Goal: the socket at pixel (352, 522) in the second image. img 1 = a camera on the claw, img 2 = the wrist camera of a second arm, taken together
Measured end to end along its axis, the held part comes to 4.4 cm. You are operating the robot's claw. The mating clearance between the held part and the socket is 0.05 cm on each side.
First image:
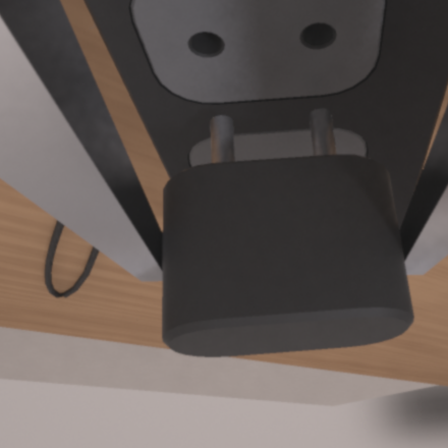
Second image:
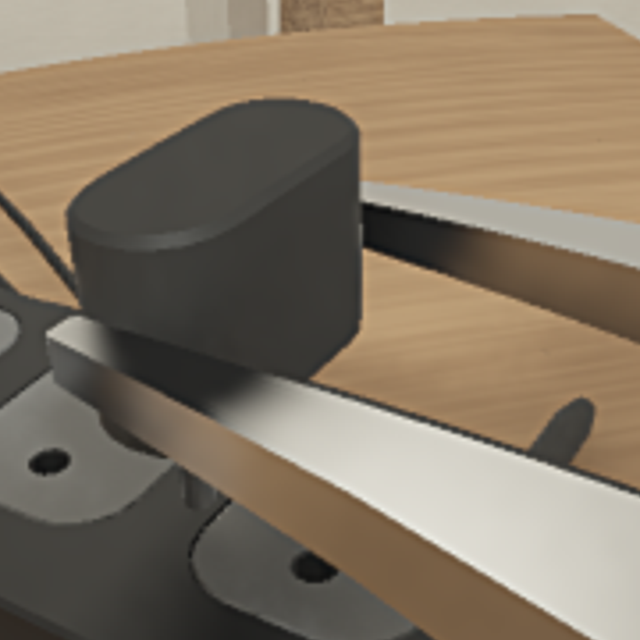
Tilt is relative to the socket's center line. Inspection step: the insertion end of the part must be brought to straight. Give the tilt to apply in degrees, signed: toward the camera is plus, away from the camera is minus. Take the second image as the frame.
2°
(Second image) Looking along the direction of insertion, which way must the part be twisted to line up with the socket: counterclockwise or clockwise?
counterclockwise
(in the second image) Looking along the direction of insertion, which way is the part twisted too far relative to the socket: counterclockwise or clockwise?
clockwise
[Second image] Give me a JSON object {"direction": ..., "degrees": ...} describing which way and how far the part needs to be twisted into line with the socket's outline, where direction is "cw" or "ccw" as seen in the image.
{"direction": "ccw", "degrees": 3}
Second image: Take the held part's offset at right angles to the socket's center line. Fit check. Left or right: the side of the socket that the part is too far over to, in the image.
Left
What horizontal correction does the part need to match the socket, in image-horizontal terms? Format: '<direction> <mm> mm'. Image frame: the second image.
right 14.0 mm
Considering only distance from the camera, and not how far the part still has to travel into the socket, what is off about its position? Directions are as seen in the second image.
It is too far from the camera
